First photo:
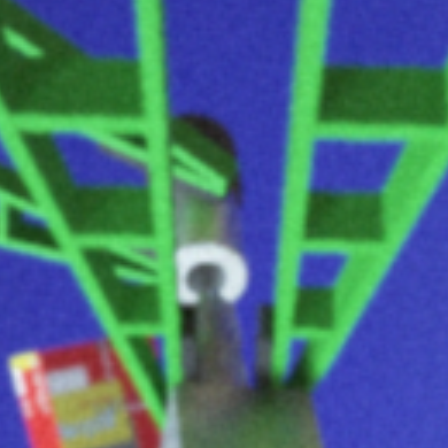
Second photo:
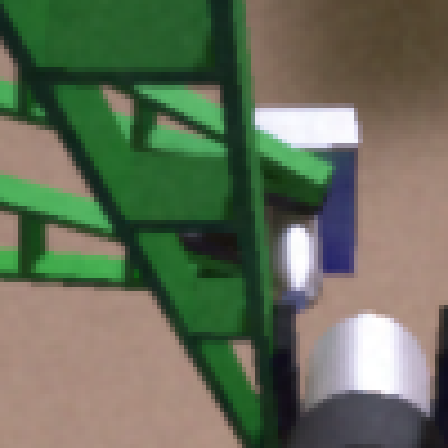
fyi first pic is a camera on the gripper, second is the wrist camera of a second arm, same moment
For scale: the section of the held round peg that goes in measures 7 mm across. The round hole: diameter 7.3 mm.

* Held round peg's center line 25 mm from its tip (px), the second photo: x=292, y=223
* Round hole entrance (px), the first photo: x=206, y=279
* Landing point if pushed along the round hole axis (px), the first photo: x=201, y=233
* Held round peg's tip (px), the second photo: x=294, y=300
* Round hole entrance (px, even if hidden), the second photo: x=366, y=372
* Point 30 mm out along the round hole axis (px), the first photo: x=224, y=417
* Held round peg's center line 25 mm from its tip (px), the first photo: x=227, y=416
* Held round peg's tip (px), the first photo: x=209, y=297
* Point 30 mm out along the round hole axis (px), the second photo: x=368, y=268
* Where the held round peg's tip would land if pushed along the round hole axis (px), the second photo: x=289, y=353

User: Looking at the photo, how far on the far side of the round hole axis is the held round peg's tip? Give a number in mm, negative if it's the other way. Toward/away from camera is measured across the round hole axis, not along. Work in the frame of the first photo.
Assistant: -9.2

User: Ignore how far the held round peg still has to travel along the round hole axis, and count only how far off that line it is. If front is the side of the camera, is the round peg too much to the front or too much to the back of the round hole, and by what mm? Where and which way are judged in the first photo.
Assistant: Too much to the front, 9.2 mm.

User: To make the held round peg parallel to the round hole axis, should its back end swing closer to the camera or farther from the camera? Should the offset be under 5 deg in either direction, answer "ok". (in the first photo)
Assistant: ok

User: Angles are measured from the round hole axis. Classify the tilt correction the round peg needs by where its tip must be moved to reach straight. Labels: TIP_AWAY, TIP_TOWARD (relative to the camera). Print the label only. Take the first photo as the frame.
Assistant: TIP_TOWARD

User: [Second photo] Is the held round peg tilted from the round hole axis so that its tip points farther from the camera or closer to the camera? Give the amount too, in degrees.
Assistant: 0 deg
